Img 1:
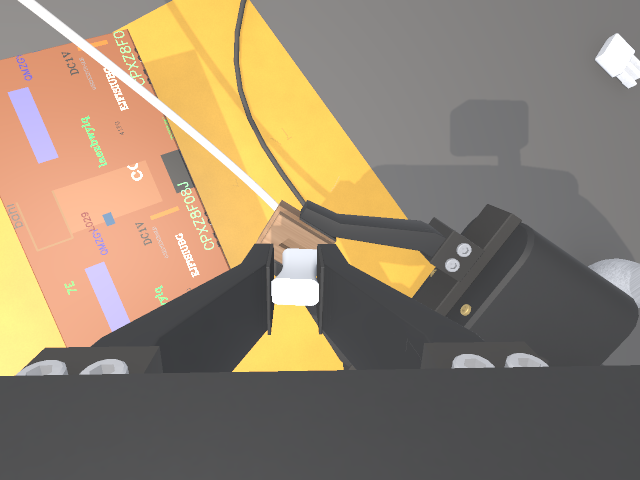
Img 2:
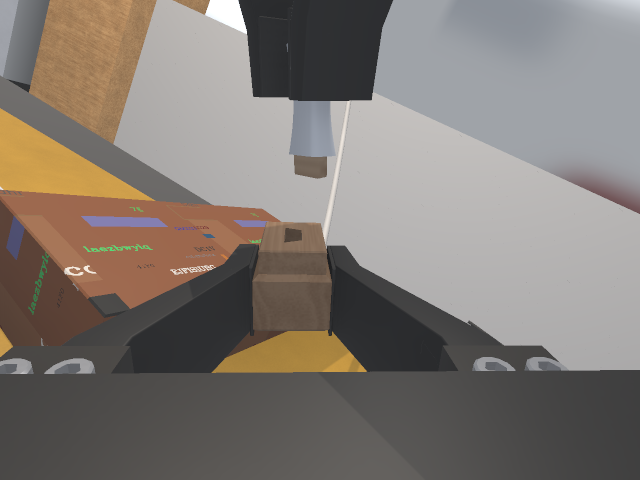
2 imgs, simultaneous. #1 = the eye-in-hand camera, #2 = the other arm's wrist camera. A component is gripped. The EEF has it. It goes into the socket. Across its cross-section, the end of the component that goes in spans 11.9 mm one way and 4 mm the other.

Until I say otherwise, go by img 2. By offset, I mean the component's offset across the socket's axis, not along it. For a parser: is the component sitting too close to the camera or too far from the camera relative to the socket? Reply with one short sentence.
It is too close to the camera.
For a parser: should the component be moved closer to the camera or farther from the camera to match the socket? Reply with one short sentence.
It should be moved farther from the camera.
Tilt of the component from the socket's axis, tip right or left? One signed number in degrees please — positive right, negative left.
2
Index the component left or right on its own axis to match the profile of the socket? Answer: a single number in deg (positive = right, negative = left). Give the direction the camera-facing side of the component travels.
-31
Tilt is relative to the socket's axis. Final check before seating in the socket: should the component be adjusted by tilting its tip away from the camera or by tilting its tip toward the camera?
It should be adjusted by tilting its tip 3° away from the camera.
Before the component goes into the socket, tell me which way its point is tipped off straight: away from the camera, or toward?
Toward
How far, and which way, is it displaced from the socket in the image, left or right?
4.8 mm right
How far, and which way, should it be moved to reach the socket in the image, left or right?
4.8 mm left
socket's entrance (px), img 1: (295, 248)
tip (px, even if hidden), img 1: (303, 254)
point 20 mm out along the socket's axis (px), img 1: (292, 264)
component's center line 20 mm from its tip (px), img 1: (298, 275)
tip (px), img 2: (311, 175)
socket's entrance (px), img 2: (293, 234)
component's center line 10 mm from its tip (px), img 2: (311, 137)
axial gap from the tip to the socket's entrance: 17.6 mm
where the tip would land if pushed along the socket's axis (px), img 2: (309, 236)
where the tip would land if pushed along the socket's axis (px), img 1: (304, 241)
